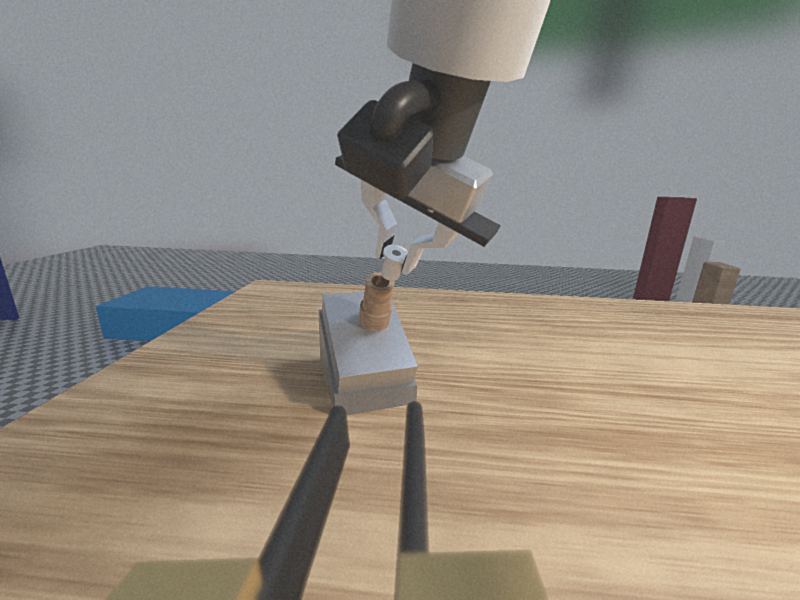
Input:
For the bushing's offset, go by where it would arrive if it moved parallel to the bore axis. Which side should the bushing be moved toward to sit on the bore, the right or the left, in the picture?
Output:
left
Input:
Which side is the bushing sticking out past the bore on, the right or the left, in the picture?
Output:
right
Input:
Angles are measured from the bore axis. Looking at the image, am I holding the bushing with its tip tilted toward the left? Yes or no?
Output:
Yes
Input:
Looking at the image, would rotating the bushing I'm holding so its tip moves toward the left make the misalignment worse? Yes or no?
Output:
Yes
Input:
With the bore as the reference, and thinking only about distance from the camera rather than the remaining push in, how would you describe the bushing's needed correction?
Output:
Further from the camera
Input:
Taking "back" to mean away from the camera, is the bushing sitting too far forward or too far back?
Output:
too far forward
